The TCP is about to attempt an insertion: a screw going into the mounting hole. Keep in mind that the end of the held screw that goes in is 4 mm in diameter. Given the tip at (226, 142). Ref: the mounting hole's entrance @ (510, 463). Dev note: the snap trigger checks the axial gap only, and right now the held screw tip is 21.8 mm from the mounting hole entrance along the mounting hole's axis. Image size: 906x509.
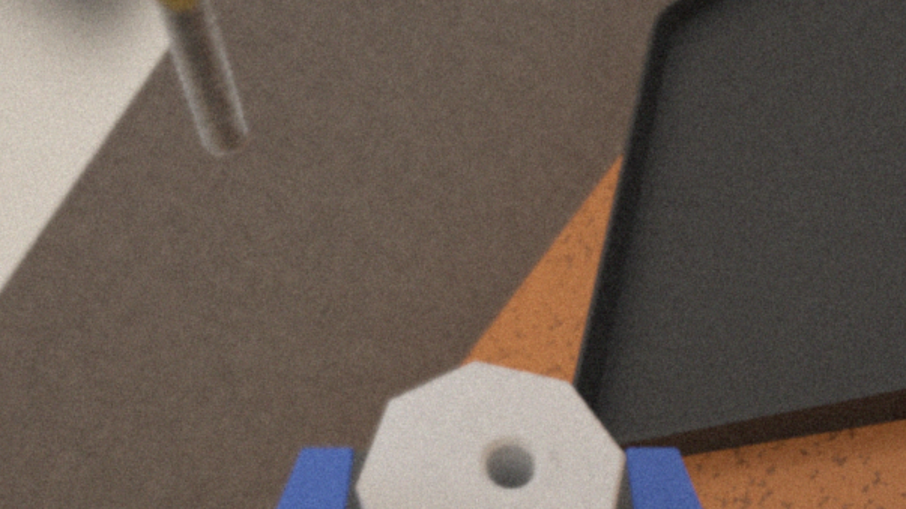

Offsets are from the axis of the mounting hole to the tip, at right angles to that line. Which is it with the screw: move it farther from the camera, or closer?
Move it closer to the camera, 25.0 mm.

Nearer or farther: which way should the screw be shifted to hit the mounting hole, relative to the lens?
Nearer

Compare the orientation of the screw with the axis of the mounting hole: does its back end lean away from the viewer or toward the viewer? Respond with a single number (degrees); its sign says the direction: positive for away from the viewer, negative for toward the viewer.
0.0

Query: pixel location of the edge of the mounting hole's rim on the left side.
(486, 467)

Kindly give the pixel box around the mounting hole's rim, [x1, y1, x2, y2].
[485, 441, 536, 486]

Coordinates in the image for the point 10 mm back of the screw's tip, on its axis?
(194, 39)

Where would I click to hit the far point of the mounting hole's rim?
(505, 441)

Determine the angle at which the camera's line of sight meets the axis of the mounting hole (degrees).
28.1°

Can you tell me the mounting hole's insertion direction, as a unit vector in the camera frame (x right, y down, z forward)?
[-0.02, 0.56, 0.83]

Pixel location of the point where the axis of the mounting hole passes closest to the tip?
(523, 326)

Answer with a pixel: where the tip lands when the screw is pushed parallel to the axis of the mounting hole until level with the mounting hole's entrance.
(276, 299)

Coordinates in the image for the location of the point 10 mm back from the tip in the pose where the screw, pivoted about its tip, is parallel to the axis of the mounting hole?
(194, 39)
